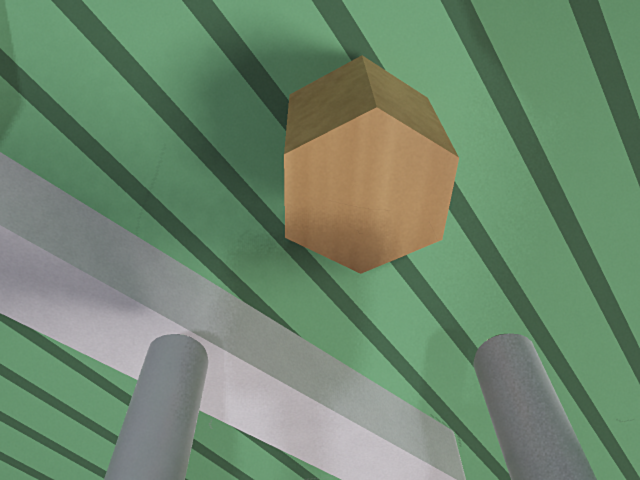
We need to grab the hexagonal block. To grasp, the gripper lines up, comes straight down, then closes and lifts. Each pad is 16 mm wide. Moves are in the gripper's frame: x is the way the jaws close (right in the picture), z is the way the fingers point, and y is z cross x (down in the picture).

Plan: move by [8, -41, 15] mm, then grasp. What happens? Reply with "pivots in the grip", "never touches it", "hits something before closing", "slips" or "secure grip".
secure grip
